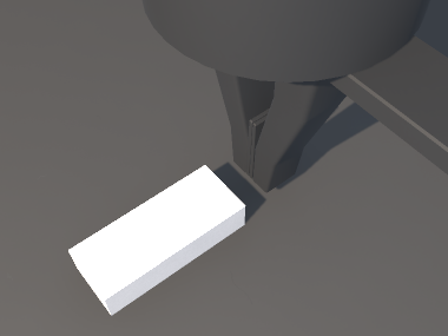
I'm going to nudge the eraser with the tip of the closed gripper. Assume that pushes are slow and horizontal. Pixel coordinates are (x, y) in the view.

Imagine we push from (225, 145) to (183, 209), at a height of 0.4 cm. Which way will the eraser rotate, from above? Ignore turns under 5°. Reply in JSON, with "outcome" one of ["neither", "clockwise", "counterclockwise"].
{"outcome": "neither"}
